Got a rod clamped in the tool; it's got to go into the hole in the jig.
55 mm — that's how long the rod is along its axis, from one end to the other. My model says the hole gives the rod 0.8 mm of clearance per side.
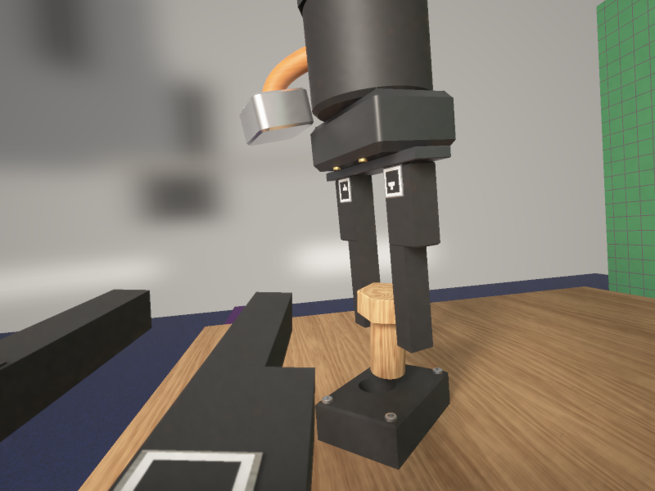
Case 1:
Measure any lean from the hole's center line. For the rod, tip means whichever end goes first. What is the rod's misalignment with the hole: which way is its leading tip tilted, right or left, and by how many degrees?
Left, 4.1 degrees
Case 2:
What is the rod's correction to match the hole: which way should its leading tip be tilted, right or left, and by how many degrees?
Right, 4.1 degrees
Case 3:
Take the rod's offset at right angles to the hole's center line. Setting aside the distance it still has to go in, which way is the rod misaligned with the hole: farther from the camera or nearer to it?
Farther
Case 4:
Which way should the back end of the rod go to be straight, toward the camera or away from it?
Away from the camera, by 8.7°.
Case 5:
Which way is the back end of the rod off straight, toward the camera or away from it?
Toward the camera, by 8.7°.
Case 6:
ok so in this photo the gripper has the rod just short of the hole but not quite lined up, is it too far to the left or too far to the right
too far to the right
